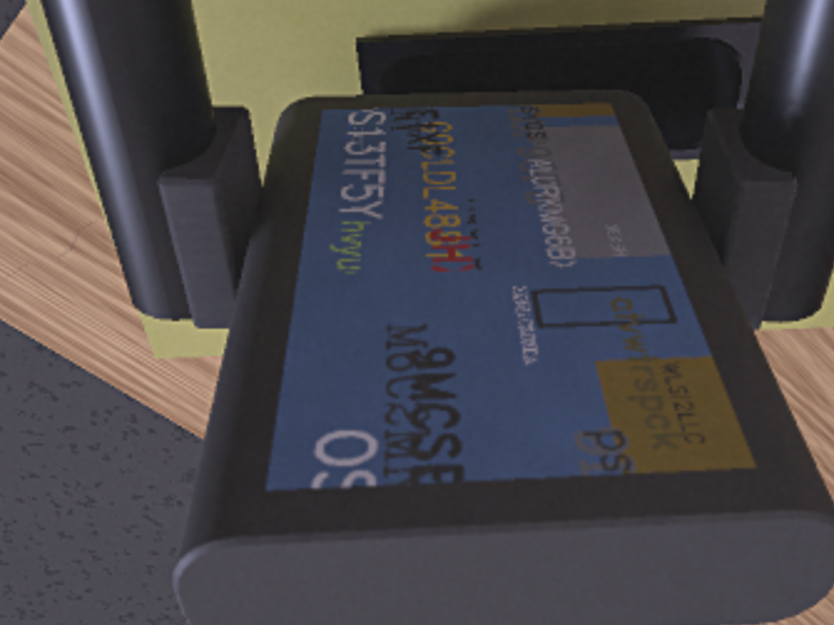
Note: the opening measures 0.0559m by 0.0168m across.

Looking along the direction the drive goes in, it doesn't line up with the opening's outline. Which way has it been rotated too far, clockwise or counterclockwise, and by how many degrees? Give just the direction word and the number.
clockwise 3
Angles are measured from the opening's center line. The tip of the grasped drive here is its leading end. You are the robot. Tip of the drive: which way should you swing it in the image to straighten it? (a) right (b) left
a
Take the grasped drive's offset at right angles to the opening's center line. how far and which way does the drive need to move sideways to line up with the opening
14.7 mm right
